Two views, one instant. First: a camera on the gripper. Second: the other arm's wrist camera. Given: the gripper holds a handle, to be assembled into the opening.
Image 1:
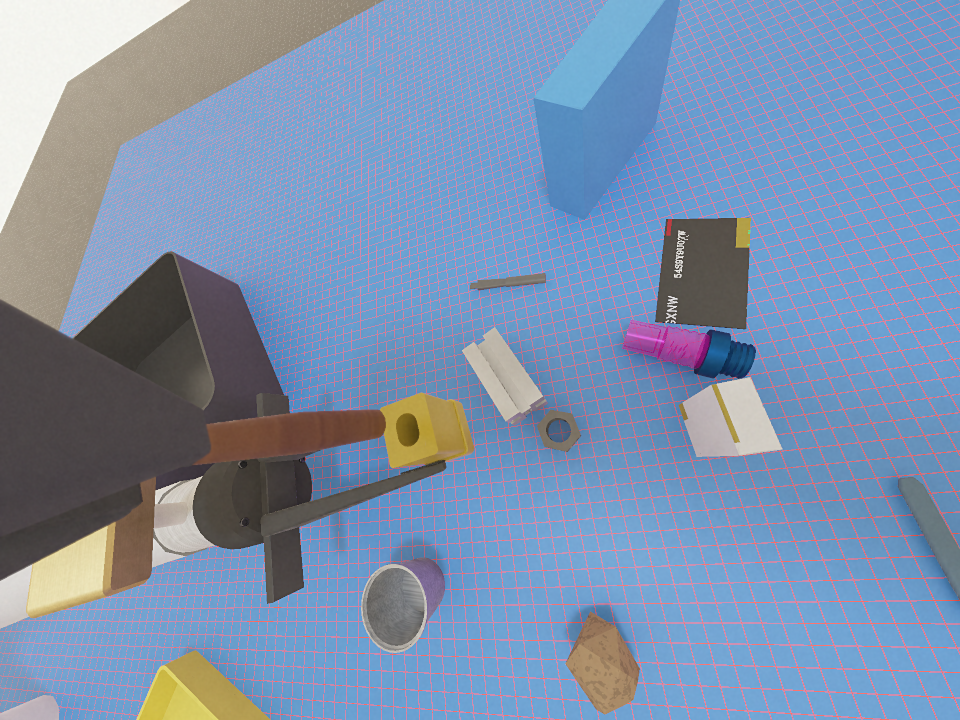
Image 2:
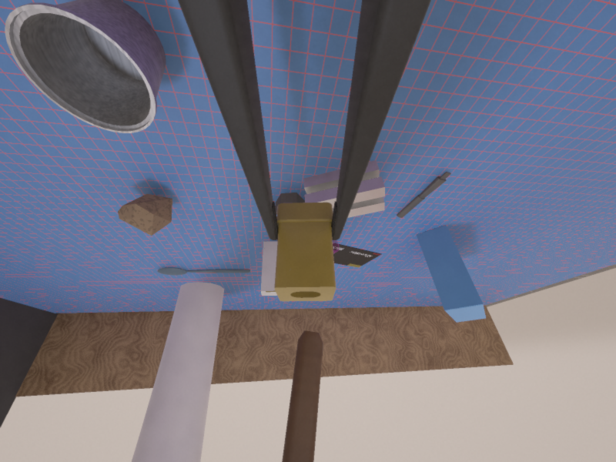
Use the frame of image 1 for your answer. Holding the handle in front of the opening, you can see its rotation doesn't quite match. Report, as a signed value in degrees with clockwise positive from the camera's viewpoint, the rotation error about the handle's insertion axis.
+11 degrees
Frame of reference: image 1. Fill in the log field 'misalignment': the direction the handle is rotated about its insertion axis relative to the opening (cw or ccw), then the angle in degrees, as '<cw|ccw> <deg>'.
cw 11
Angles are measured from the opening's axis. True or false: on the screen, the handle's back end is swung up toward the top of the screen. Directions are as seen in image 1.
False
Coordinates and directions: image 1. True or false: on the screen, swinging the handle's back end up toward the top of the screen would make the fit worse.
False
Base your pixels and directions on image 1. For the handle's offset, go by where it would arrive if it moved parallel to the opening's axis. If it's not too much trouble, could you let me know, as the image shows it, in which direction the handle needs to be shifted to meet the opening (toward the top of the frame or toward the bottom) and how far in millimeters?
Toward the bottom of the frame, 2 mm
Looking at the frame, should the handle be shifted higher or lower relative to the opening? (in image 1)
Lower
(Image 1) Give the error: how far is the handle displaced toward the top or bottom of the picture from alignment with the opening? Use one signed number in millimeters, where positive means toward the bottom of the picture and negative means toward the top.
-2 mm
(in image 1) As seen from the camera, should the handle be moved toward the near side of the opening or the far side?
near
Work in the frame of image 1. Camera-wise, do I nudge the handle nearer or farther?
nearer
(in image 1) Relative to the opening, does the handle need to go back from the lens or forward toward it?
Forward toward the lens, 3 mm.
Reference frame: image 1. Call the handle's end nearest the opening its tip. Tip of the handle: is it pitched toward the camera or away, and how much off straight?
Away, 5°
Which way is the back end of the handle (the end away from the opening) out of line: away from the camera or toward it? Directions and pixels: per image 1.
Toward it
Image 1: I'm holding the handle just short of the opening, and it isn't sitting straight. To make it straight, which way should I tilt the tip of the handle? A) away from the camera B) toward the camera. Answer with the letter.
B
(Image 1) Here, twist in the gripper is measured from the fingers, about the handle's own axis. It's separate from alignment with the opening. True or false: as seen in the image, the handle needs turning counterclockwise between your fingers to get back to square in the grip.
True
